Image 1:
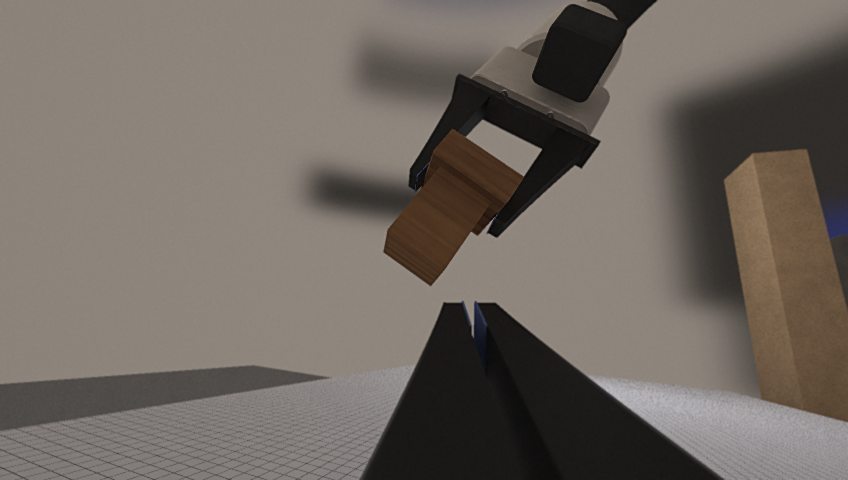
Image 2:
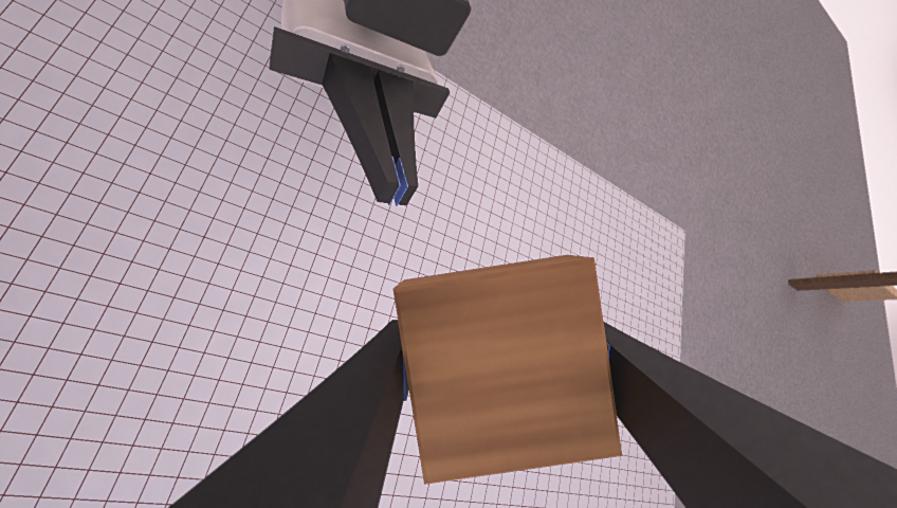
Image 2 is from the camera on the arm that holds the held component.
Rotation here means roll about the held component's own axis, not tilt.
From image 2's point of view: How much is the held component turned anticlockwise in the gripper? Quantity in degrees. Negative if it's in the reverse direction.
9

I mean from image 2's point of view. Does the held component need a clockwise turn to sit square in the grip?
Yes

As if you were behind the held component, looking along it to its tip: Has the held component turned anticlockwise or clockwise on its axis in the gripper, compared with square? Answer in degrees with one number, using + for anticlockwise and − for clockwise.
9

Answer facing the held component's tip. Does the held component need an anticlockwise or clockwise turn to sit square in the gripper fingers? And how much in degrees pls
Anticlockwise, 9 deg
